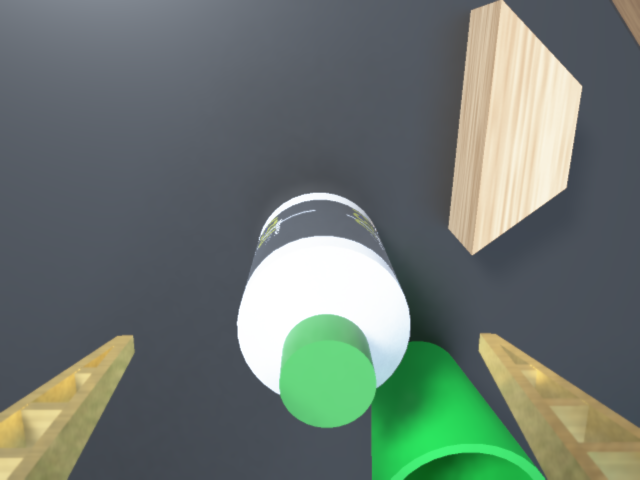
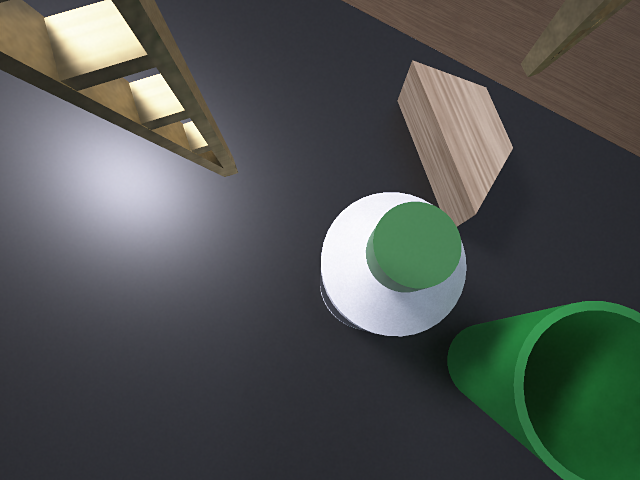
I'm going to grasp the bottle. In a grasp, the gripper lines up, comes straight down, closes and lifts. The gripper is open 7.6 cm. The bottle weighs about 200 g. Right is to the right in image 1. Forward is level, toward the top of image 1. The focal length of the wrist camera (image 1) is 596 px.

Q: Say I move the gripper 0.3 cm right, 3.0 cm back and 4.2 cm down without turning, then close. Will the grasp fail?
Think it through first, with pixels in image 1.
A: Open fingertips: [192, 372] and [443, 370]
Their height above the table: 11.7 cm
Way in: clear.
The fingers overlap it by 1.0 cm from their tips.
Width at the pads: 2.7 cm
Once gripped, the pads press on it head-on.
Weight: about 200 g
Center of mass: [321, 291], 0.1 cm horizontally from the middle of where it's gripped
The pads can hold that.
Answer: No

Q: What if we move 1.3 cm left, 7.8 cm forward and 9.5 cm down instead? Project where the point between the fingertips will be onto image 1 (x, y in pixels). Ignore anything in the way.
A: [268, 5]

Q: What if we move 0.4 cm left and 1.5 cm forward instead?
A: [289, 277]

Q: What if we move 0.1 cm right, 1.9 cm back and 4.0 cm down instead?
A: [312, 341]

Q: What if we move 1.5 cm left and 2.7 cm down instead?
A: [250, 296]
